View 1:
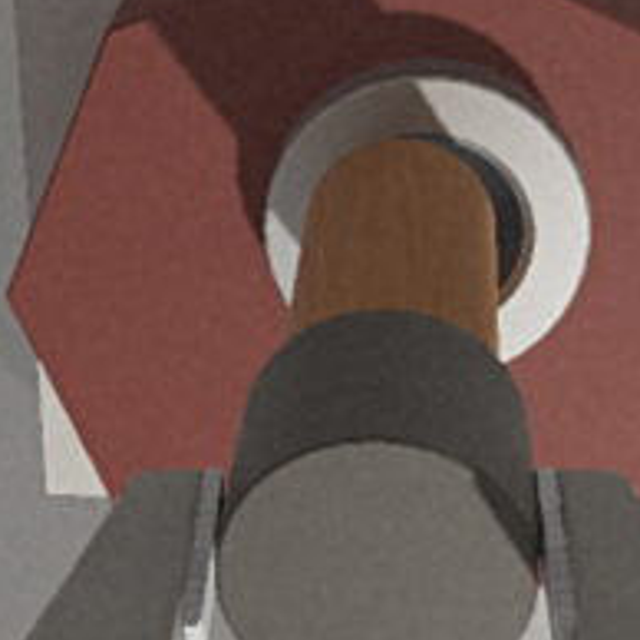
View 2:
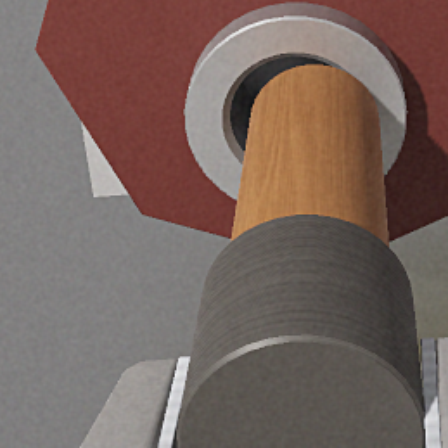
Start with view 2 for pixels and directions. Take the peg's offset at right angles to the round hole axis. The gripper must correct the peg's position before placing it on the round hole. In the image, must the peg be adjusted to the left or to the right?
To the left

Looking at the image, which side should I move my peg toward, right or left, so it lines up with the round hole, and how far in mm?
Left, 3.4 mm

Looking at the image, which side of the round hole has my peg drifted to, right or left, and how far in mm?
Right, 3.4 mm
